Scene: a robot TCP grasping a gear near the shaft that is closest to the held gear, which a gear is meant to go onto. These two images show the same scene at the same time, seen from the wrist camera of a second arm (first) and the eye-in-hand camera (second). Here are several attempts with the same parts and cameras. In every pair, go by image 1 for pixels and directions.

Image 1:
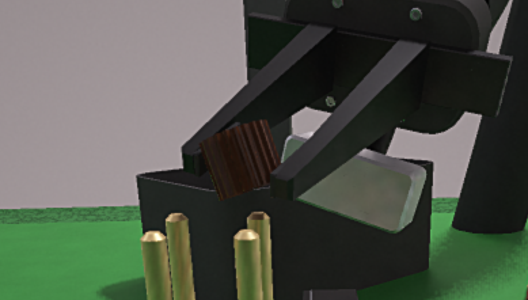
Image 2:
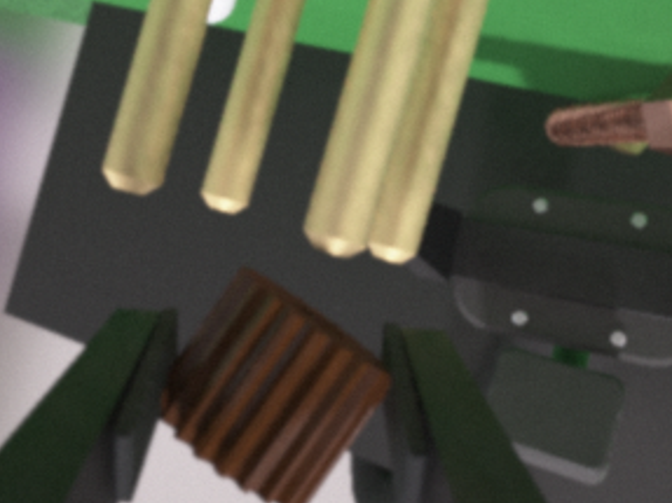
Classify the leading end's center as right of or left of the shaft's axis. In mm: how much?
left, 1.3 mm
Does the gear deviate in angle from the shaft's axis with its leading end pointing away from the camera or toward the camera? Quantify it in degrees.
toward, 10.1 deg
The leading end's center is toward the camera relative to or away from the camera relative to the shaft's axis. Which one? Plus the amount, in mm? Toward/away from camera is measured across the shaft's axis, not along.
toward, 4.8 mm
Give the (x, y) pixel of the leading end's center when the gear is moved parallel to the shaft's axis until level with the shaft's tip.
(254, 215)

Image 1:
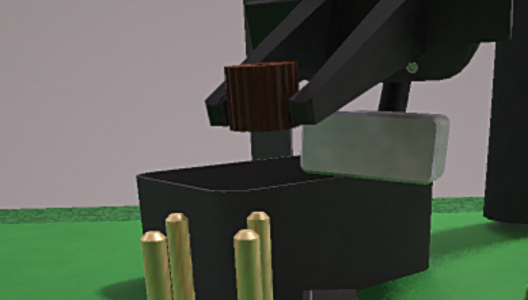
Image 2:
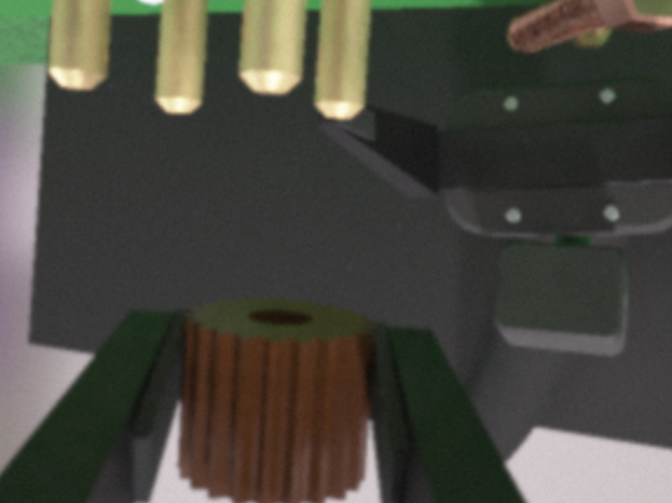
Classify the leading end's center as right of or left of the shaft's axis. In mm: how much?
right, 3.6 mm
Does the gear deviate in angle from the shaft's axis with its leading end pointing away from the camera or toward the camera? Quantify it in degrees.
away, 4.0 deg
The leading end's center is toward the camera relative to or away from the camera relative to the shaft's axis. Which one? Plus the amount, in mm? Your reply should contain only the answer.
away, 0.2 mm
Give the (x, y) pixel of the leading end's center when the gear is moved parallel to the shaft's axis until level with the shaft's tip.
(269, 212)

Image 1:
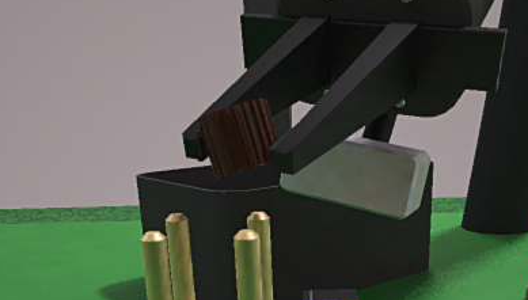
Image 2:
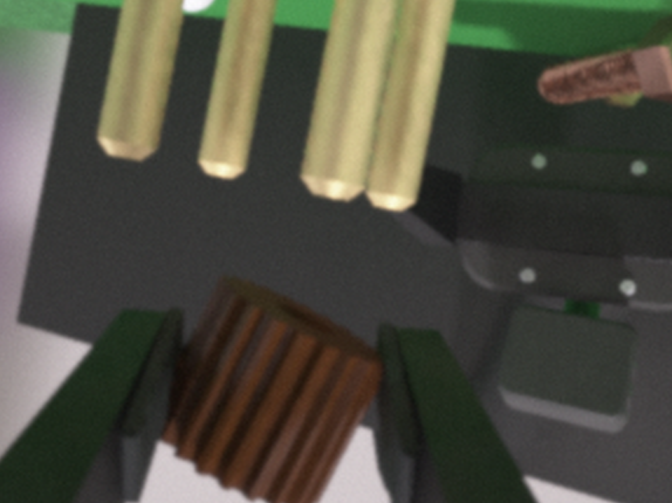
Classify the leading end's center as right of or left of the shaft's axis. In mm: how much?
left, 1.8 mm
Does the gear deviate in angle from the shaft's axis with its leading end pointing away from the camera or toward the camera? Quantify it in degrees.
toward, 7.5 deg
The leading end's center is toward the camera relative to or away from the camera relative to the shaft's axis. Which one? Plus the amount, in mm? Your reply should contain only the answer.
toward, 3.4 mm
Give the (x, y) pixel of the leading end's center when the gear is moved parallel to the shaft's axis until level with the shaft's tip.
(252, 214)

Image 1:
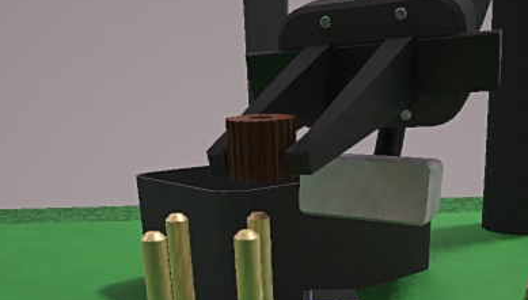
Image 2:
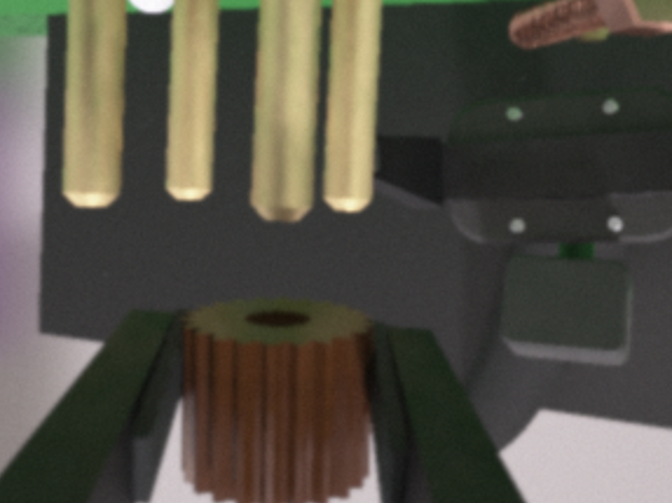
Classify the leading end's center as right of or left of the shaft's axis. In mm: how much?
right, 2.3 mm
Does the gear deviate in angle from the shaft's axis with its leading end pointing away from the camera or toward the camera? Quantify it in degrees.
away, 3.4 deg
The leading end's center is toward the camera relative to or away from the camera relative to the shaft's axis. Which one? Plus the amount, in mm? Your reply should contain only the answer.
away, 3.9 mm
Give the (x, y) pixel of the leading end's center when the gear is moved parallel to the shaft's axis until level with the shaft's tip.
(264, 210)

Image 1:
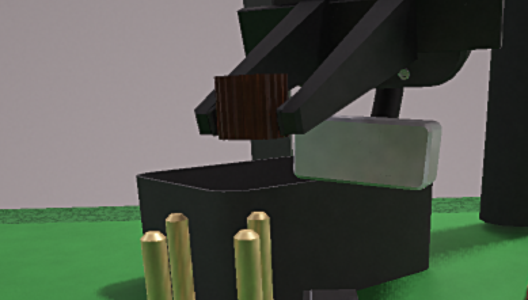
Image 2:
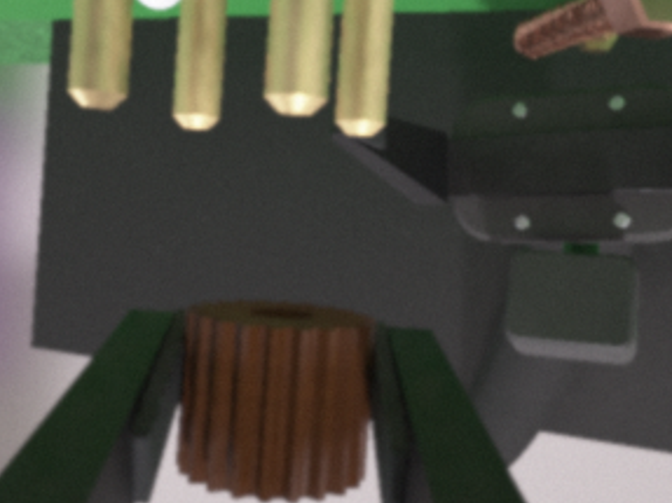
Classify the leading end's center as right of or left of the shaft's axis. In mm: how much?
0.0 mm
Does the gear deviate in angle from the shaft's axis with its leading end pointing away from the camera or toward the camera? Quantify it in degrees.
0.0 deg
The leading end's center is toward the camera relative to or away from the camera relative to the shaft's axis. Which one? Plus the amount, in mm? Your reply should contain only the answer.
0.0 mm
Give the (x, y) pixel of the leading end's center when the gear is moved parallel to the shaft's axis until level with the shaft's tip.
(258, 212)
